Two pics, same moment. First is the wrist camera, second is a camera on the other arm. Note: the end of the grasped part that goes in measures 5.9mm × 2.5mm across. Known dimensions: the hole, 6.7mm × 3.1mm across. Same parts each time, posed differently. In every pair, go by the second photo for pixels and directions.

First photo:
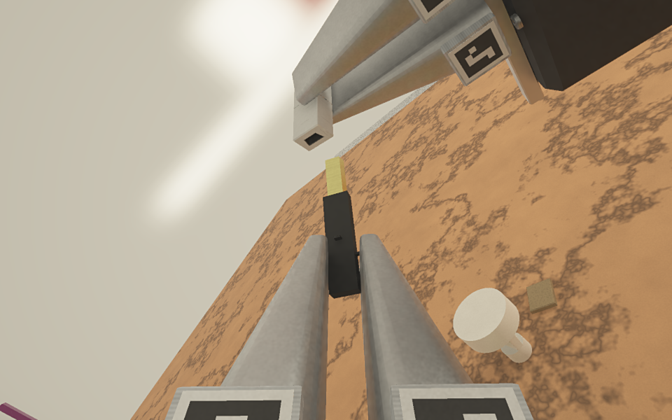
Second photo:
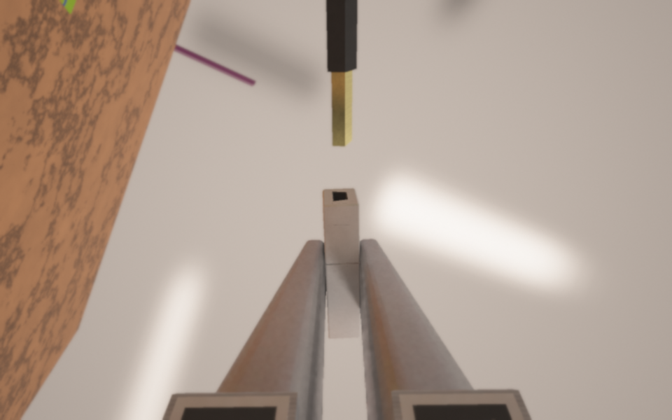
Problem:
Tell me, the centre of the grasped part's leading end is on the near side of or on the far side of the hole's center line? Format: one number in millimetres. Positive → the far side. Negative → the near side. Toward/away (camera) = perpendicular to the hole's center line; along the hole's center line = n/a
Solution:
-9.2

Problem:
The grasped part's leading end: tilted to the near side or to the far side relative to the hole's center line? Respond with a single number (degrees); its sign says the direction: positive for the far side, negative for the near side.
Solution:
3
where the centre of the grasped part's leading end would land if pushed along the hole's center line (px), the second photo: [344, 209]
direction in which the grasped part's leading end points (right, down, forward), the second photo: [0.01, 0.91, 0.42]

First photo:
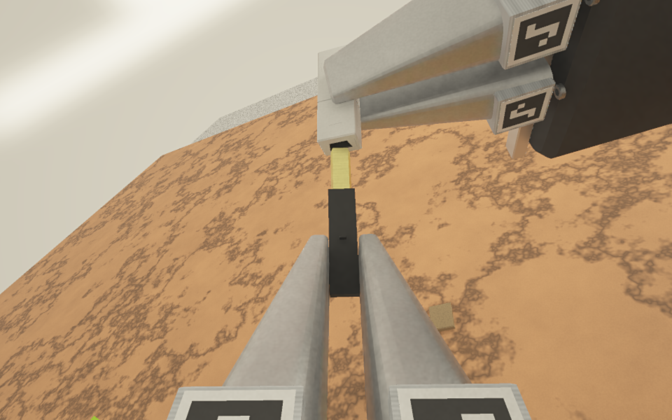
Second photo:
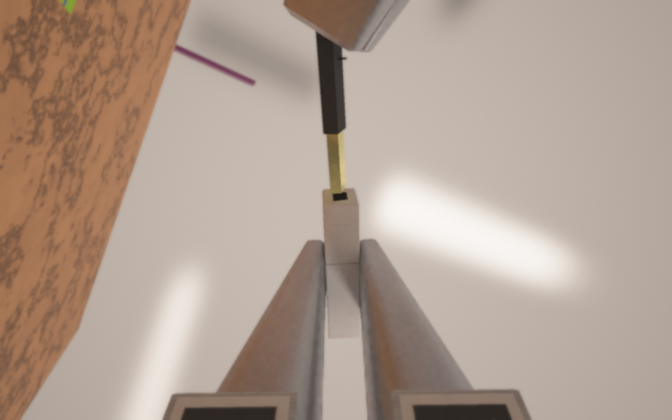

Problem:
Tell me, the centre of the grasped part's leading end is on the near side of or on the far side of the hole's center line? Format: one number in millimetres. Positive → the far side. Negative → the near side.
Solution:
0.0

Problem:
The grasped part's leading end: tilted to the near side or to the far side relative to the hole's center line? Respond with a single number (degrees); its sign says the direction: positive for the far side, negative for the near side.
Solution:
0
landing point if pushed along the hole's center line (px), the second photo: [338, 196]
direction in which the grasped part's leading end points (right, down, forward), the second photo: [0.06, 0.93, 0.37]

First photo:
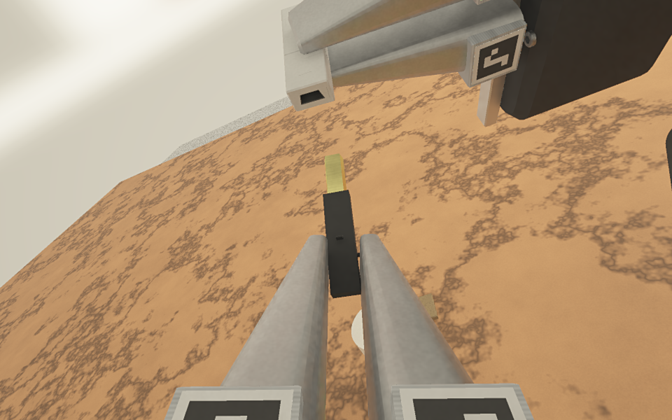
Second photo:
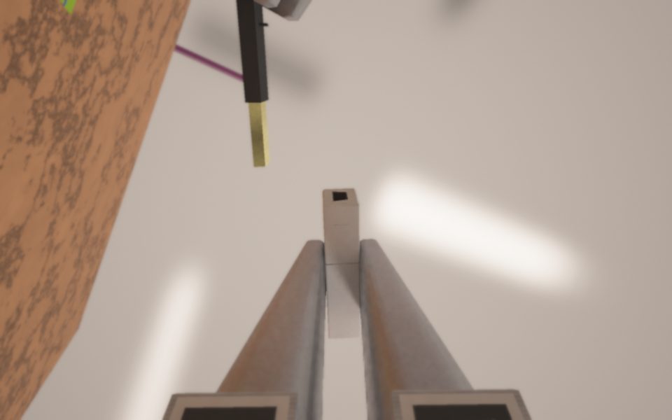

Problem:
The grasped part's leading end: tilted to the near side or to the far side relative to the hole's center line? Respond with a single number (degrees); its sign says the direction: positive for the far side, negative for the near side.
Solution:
-1
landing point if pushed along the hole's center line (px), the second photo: [265, 199]
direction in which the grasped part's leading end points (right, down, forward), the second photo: [0.01, 0.94, 0.35]
